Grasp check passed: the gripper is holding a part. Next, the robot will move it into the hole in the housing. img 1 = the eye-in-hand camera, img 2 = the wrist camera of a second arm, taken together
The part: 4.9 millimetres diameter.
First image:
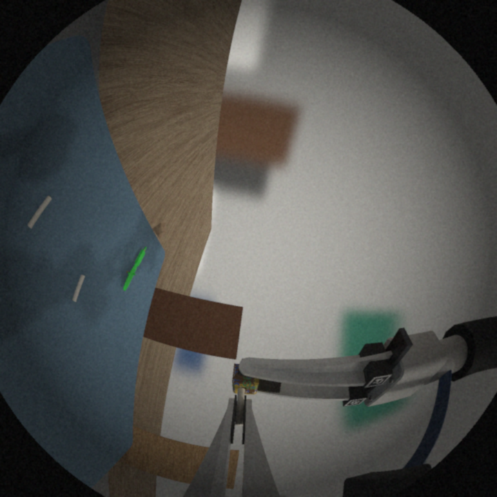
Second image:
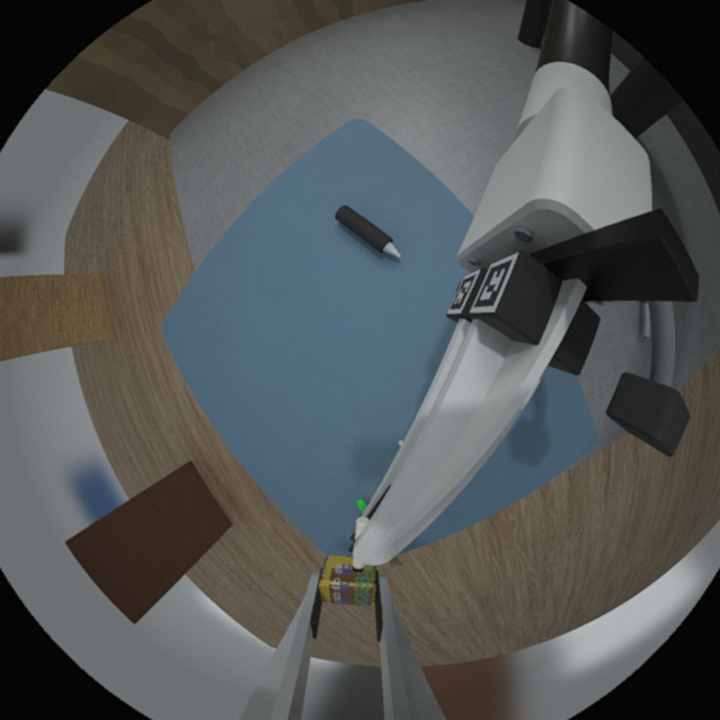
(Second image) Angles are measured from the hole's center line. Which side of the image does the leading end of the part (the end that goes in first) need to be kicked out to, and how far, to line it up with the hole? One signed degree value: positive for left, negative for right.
-3°
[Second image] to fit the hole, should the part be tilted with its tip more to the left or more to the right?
right
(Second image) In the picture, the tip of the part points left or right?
left
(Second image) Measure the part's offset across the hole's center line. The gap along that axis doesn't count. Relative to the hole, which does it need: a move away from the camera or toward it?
toward
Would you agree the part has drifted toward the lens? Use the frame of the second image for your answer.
No
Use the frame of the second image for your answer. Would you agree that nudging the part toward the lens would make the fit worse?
No
